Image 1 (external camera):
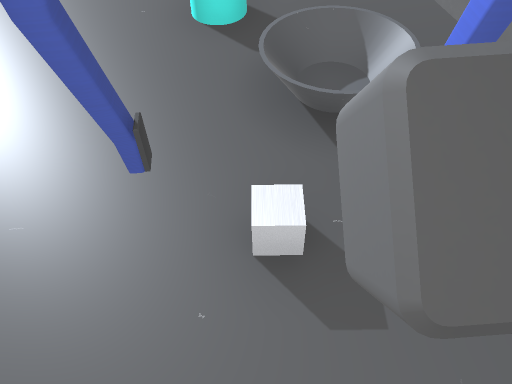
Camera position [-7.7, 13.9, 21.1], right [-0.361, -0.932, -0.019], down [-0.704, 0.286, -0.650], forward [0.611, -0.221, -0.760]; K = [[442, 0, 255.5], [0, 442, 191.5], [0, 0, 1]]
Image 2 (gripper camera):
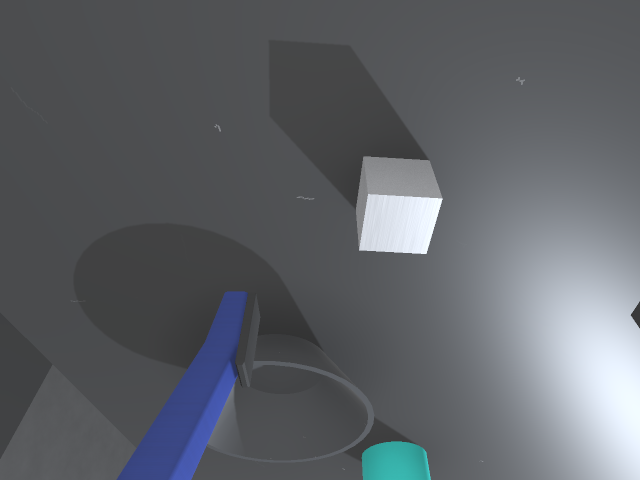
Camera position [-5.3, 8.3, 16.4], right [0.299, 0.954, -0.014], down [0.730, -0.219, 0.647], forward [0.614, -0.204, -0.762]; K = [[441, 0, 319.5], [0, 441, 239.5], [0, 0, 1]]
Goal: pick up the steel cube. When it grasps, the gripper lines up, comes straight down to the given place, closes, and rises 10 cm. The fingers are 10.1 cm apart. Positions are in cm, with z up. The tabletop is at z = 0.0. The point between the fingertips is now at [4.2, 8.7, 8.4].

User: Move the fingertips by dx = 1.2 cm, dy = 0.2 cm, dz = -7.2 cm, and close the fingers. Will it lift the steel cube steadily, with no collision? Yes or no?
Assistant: Yes

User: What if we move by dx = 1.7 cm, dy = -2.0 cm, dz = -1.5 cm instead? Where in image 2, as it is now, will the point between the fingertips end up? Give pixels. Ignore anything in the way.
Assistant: [381, 314]
